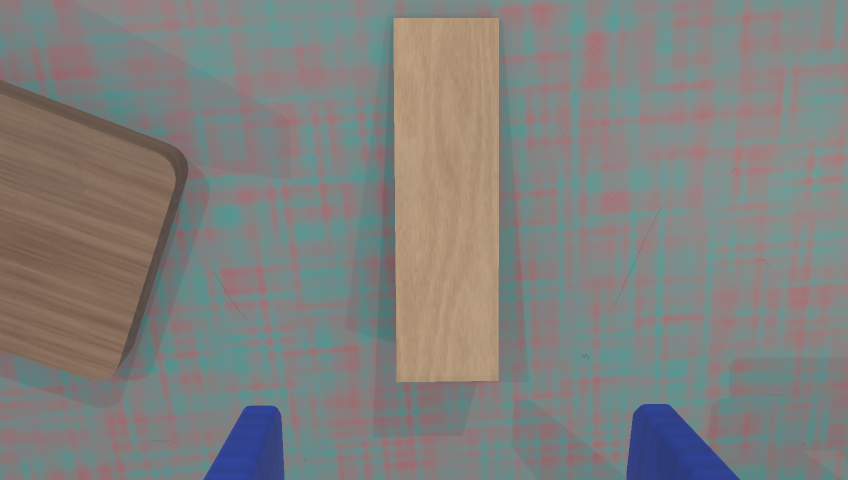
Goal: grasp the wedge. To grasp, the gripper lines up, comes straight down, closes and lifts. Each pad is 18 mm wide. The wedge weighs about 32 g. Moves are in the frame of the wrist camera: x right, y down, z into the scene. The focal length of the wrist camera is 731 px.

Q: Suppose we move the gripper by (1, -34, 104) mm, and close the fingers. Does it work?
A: Yes.

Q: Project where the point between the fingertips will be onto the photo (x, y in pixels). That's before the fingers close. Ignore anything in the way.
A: (445, 244)

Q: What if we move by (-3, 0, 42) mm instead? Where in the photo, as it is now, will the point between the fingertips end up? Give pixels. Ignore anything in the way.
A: (437, 395)

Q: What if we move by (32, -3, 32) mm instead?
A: (597, 391)

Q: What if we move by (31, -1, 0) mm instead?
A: (637, 443)

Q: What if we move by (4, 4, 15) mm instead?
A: (476, 443)

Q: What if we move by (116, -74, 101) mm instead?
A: (815, 115)

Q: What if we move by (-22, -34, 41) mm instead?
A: (352, 246)

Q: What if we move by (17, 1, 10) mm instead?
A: (545, 434)
